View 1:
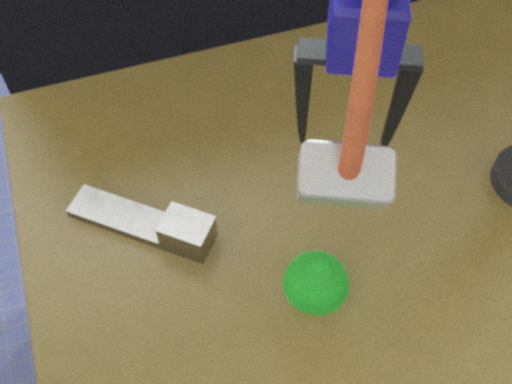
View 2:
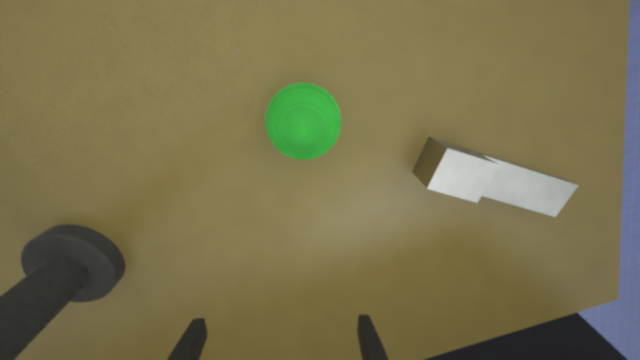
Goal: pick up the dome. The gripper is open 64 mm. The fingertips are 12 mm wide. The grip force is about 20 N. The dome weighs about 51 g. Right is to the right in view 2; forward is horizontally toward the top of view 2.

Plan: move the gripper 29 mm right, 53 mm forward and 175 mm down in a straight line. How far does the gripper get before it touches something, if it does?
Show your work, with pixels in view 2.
Path of the gripper's tip: (282, 324) to (326, 117)
Height above the table: 170 mm to -4 mm
After 149 mm, a finger hits the dome at (282, 132).
Answer: About 149 mm
